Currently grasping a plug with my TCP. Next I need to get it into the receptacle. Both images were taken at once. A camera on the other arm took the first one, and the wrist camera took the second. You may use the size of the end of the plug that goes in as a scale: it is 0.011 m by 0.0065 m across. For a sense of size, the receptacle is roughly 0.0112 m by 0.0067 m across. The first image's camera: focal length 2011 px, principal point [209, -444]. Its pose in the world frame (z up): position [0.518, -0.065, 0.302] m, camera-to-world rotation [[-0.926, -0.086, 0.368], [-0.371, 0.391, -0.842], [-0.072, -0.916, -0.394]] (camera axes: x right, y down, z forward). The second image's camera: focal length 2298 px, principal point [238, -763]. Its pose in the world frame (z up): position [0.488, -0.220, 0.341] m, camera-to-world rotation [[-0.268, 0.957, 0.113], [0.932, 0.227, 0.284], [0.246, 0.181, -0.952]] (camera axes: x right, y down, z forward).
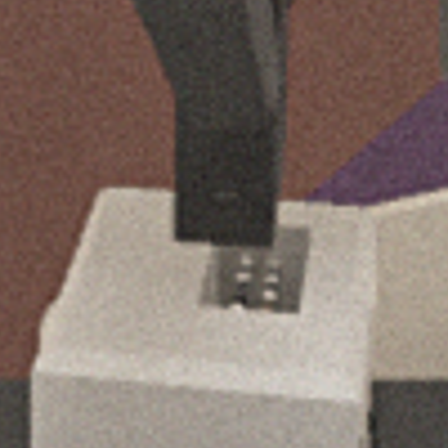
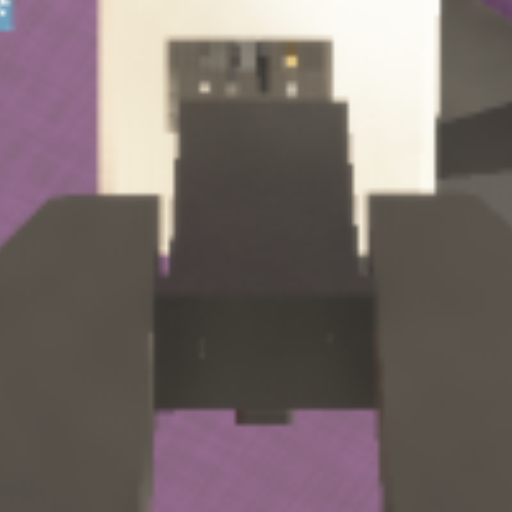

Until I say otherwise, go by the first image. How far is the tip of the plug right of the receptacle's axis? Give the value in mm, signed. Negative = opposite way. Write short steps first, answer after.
Tip at [230, 208], receptacle at [257, 265]
Gap along the axis ≈ 4.5 mm
Pushed straight in, it lands at [229, 269]
Its miss has a component of 27.5 px left
Scale that way ≈ 14.77 px/mm
Offset = 27.5 / 14.77 = 1.9 mm
=> -1.9
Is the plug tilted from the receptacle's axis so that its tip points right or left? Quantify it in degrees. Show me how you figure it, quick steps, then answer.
Tip at [230, 208]
10 mm back along its center line: [233, 67]
If it were straight, that would be at [233, 68]
The difference has a component of 0.0 px left
At about 15.08 px/mm, that's 0.0 / 15.08 = 0.0 mm
Its rear end leans asin(0.0 / 10) = 0° that way
=> 0°
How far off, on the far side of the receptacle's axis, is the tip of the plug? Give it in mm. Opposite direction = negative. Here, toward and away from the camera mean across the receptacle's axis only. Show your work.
The first image: tip at [230, 208], receptacle at [257, 265]
The second image: tip at [263, 144], receptacle at [249, 85]
Let g be the gap along the axis, d the offset away from the first image's camera, and s the offset to the right in the first image
s ≈ -1.9 mm
In the first image it looks 3.6 mm out along the axis: 0.87 g + 0.5 d = 3.6
In the second image it looks 0.7 mm across the axis (right is positive): -1.0 d - 0.04 s = 0.7
Solving: g = 4.5 mm, d = -0.6 mm
=> -0.6
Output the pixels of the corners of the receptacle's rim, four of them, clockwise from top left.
[218, 219], [313, 227], [299, 314], [196, 305]
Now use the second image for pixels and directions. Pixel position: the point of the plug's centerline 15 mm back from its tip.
[264, 275]
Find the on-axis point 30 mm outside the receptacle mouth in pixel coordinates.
[261, 353]
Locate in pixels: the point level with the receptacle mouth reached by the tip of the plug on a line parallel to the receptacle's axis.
[261, 110]
